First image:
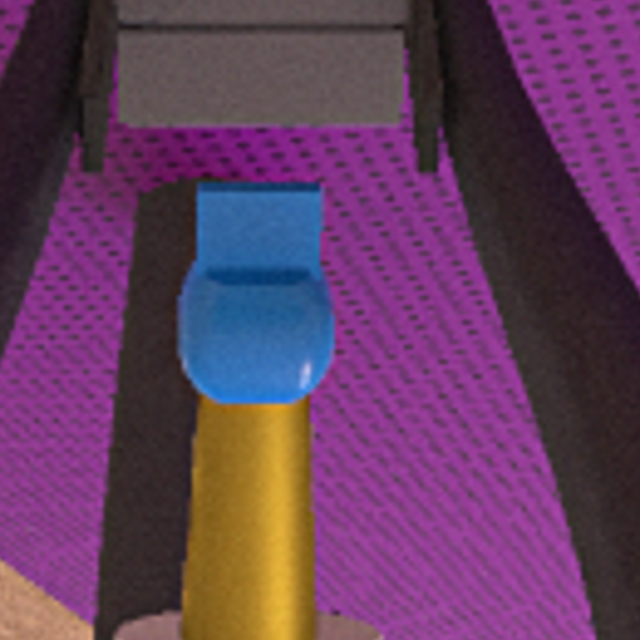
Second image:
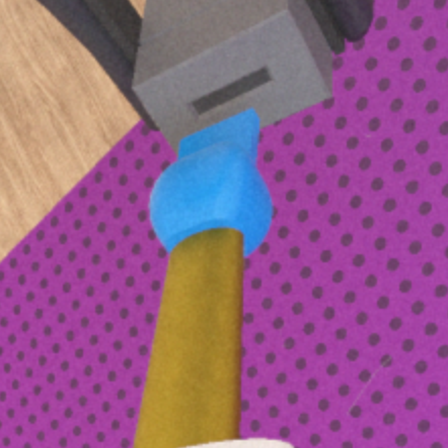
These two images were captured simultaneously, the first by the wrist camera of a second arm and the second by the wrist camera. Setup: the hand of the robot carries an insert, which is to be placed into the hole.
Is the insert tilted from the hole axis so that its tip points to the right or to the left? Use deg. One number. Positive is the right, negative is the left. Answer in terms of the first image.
1
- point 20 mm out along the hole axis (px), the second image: (221,200)
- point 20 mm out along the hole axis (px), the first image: (259,281)
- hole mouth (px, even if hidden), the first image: (260,88)
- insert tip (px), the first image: (259,187)
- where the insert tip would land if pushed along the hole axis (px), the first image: (260,98)
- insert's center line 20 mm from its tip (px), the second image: (207,242)
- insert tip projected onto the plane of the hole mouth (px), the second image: (224,83)
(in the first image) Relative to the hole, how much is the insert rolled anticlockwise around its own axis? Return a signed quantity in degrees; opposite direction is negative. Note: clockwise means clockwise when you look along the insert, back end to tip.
-1
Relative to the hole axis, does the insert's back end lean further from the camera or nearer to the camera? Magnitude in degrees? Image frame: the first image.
0 deg
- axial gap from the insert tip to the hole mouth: 8.8 mm
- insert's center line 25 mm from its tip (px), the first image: (254,415)
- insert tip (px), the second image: (219,128)
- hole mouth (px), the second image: (230,94)
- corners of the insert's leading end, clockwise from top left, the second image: (182,138), (252,107), (258,117), (188,148)
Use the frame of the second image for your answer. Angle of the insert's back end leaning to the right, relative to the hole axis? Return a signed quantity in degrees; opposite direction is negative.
-1
